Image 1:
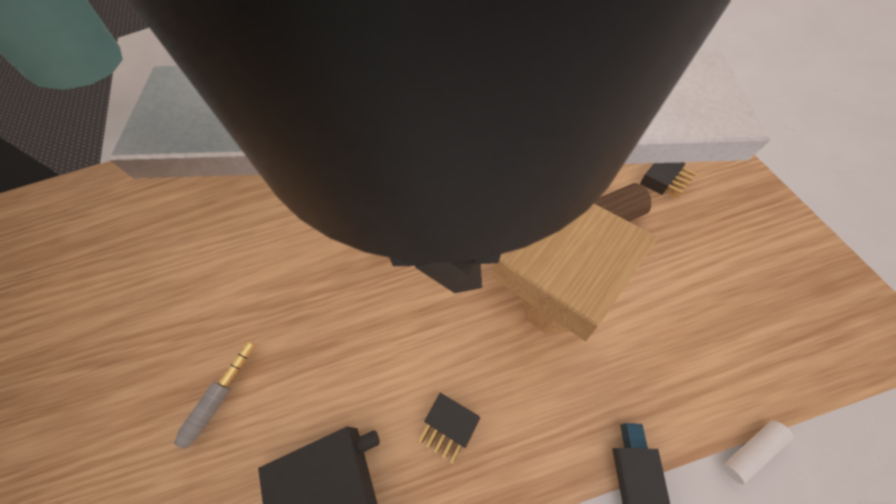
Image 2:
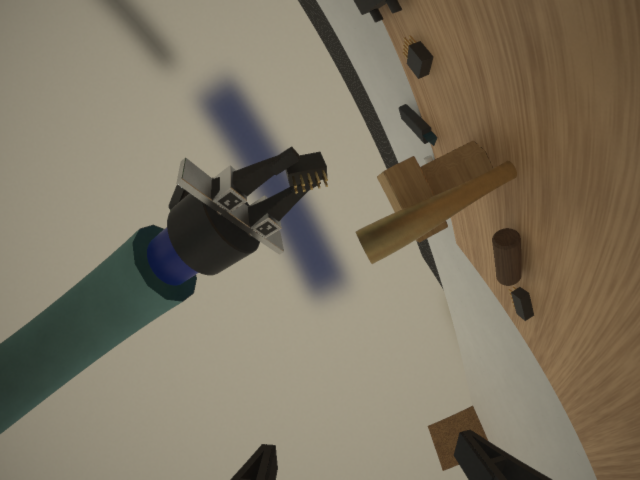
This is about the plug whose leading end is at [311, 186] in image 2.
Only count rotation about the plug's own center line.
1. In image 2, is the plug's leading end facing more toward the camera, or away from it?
Toward

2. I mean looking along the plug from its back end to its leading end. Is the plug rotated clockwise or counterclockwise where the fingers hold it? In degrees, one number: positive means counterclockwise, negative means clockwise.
28

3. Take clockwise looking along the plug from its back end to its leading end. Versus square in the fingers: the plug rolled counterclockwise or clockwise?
Counterclockwise

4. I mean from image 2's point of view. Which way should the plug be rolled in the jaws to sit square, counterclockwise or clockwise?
Counterclockwise
